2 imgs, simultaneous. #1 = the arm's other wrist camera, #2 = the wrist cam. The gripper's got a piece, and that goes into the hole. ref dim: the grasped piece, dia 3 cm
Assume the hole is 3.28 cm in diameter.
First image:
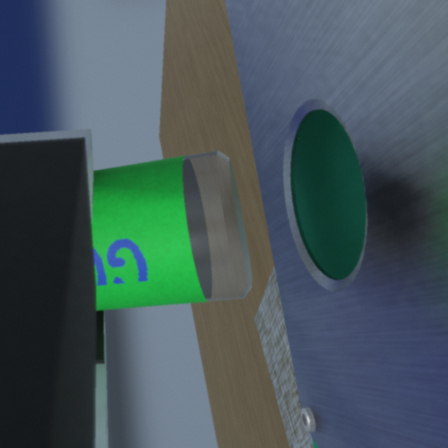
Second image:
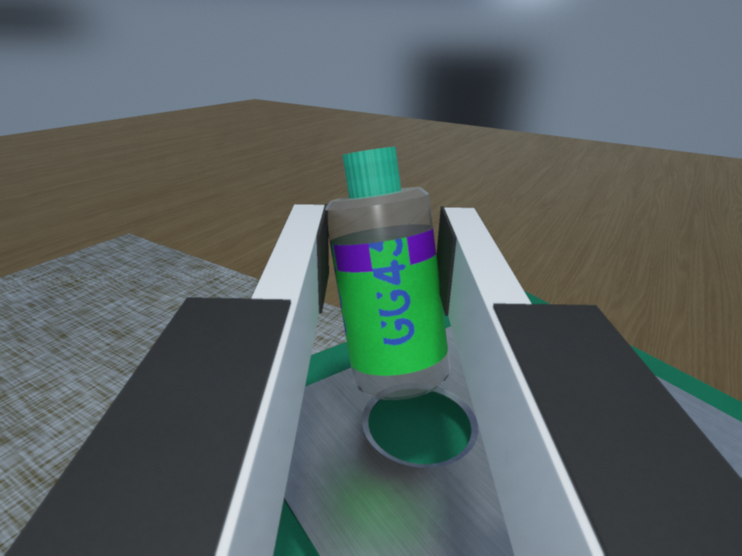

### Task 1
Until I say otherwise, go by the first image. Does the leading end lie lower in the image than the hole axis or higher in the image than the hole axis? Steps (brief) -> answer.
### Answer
Leading end at (240, 221), hole at (317, 193)
Gap along the axis ≈ 14.0 mm
Pushed straight in, it lands at (310, 216)
Its miss has a component of 22.7 px down in the image
Scale that way ≈ 5.11 px/mm
Offset = 22.7 / 5.11 = 4.4 mm
Answer: lower
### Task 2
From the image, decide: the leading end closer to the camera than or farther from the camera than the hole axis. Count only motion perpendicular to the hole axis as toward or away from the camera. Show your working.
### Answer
The first image: leading end at (240, 221), hole at (317, 193)
The second image: leading end at (402, 379), hole at (419, 420)
Let g be the gap along the axis, d the offset away from the first image's camera, and s the offset downward in the first image
s ≈ 4.4 mm
In the first image it looks 14.9 mm out along the axis: 0.93 g + 0.38 d - 0.01 s = 14.9
In the second image it looks -6.4 mm across the axis (right is positive): -0.51 d - 0.86 s = -6.4
Solving: g = 14.0 mm, d = 5.1 mm
Answer: farther
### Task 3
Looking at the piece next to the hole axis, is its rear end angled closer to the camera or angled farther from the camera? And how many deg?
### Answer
17 degrees farther
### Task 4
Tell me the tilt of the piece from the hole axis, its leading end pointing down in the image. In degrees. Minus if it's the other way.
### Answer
-4
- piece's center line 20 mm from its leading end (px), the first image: (145, 233)
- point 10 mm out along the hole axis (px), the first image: (265, 197)
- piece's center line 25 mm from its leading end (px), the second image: (391, 302)
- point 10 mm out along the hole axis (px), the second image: (421, 396)
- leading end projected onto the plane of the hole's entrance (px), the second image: (400, 413)
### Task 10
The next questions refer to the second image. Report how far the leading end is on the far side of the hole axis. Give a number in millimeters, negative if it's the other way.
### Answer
2.3
